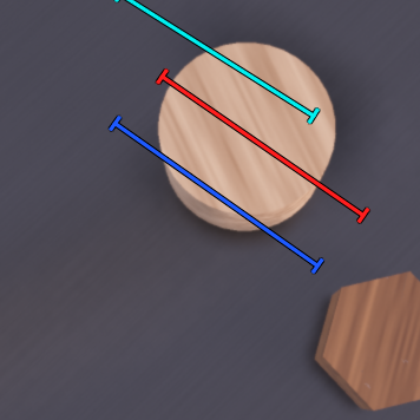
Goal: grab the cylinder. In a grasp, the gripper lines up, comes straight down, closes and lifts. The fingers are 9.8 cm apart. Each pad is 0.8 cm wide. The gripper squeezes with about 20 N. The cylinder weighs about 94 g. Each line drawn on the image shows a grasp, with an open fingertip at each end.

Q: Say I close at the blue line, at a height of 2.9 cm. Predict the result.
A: It slips out as the fingers close.
